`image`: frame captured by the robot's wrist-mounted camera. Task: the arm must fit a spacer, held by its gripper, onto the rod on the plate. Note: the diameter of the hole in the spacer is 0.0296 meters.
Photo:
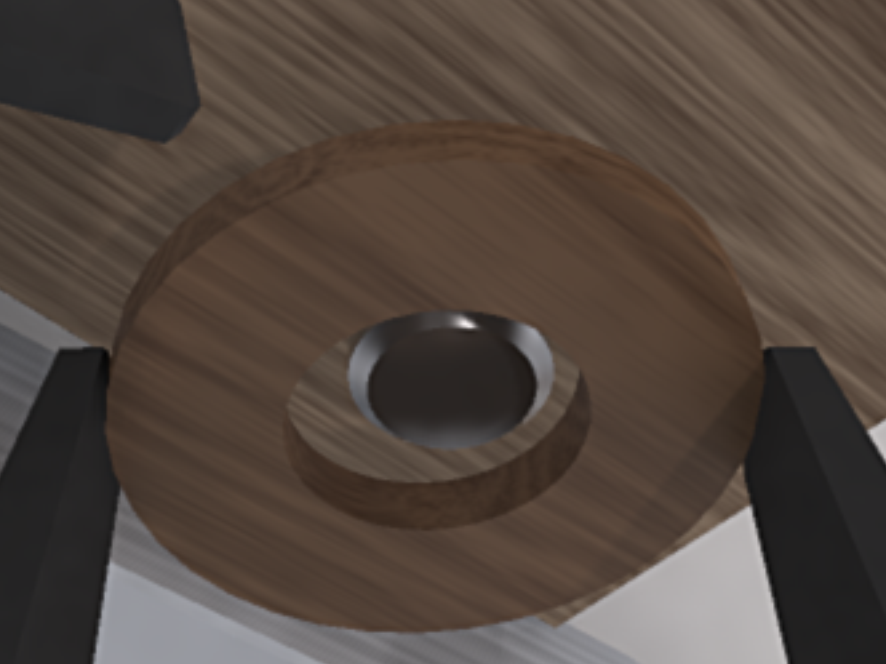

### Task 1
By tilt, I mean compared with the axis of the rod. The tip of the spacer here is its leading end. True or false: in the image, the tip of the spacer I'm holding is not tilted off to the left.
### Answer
False
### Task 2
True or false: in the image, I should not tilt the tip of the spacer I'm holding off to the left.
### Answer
True
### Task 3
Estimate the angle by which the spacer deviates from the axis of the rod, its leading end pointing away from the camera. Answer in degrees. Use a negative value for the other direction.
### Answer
0
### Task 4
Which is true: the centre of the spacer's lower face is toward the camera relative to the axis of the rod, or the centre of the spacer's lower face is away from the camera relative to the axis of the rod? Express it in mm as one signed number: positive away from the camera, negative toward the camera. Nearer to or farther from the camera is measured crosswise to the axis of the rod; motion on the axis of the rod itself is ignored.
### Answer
-11.5
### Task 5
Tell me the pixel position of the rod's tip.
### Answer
(451, 389)
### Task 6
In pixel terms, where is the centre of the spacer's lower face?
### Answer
(431, 380)
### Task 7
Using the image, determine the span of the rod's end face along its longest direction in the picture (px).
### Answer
170 px
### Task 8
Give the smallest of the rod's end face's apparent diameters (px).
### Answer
122 px
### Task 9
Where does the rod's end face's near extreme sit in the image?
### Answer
(448, 326)
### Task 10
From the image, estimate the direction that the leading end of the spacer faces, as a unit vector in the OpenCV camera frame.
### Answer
[-0.06, -0.56, 0.82]
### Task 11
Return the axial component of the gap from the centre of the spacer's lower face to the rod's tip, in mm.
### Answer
10.0 mm
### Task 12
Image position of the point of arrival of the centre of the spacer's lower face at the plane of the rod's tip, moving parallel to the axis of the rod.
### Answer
(427, 312)
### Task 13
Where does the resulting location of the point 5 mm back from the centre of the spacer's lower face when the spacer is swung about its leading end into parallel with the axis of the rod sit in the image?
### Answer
(432, 417)
